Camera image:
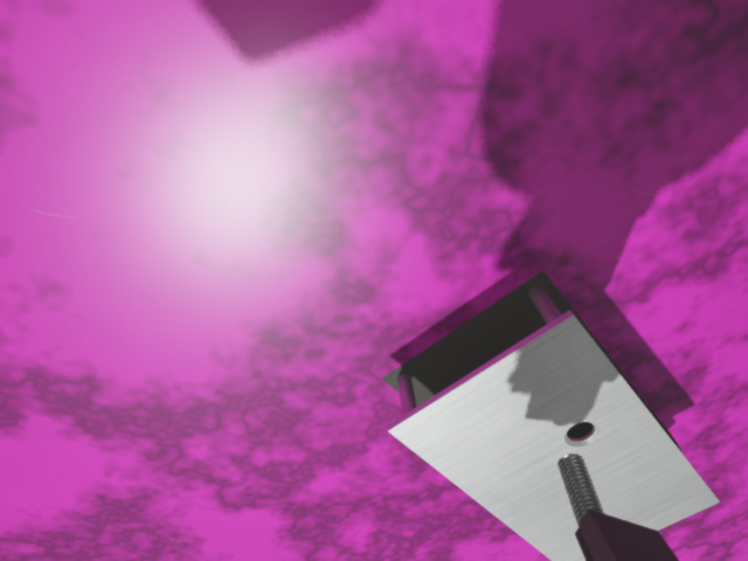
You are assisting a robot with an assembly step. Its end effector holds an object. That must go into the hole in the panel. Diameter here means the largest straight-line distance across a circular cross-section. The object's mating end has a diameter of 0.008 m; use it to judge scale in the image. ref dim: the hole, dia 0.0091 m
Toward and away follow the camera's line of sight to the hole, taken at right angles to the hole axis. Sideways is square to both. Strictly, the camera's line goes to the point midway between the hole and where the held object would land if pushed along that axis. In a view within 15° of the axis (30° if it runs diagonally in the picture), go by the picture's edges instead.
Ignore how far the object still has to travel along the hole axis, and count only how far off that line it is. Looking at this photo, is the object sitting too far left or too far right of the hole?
It's sitting too far left.
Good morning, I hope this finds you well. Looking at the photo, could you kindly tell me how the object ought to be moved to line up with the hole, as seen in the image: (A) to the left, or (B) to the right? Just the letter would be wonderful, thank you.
B
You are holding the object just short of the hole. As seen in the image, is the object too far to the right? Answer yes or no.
No
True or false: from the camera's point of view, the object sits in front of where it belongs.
True
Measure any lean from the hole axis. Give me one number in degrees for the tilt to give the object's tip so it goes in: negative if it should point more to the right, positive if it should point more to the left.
+5°
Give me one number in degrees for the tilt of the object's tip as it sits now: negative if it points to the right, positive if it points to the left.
-5°
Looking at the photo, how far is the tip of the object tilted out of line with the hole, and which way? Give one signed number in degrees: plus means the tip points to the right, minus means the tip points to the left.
5°
